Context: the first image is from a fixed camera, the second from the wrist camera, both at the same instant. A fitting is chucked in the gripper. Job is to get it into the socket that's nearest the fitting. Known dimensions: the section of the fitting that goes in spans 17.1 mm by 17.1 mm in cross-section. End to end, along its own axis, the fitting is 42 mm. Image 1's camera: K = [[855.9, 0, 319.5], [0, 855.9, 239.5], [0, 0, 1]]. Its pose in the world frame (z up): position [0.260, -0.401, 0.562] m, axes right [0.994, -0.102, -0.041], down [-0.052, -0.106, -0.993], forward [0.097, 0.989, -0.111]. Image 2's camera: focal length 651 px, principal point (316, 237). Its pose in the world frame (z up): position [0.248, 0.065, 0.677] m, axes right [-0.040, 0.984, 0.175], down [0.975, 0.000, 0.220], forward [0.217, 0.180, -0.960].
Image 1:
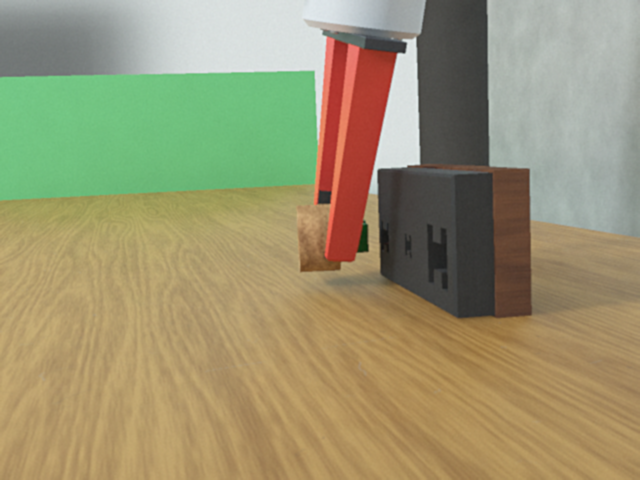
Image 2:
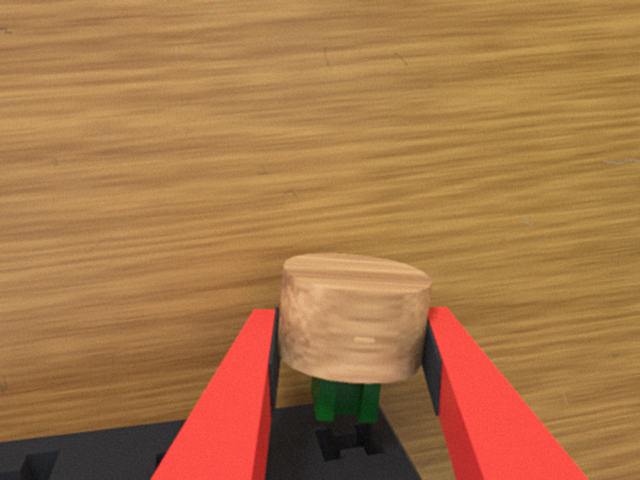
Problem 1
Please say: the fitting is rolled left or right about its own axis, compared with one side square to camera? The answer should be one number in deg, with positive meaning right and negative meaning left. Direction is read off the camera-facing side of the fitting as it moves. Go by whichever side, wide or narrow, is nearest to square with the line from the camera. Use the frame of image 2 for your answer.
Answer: 11

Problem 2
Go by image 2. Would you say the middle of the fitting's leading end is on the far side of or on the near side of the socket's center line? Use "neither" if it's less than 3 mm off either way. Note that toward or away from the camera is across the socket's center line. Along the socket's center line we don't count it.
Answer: neither

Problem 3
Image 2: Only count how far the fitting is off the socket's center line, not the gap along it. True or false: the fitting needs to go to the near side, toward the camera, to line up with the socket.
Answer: False

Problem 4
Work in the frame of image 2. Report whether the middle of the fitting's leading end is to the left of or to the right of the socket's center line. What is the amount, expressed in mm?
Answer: left, 2 mm

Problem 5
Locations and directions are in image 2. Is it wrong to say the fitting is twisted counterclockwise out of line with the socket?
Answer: Yes

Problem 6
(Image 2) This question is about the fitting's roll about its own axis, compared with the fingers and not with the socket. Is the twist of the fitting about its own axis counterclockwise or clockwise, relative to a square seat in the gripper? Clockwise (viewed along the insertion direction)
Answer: counterclockwise
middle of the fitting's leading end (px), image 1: (367, 235)
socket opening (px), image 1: (384, 236)
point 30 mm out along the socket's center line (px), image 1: (336, 239)
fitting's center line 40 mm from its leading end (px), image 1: (300, 238)
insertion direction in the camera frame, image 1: [0.98, -0.06, 0.18]
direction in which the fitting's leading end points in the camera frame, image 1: [1.00, -0.04, 0.04]
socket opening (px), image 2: (348, 439)
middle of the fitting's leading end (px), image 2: (342, 408)
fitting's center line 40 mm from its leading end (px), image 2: (356, 277)
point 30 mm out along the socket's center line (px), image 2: (345, 346)
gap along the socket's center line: 11 mm
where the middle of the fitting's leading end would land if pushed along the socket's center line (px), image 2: (343, 443)
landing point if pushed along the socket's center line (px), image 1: (385, 234)

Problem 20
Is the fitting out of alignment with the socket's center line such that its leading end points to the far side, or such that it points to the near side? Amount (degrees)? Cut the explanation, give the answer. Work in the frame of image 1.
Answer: near side, 8°

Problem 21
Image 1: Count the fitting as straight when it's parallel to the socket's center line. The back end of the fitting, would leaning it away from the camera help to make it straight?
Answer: No
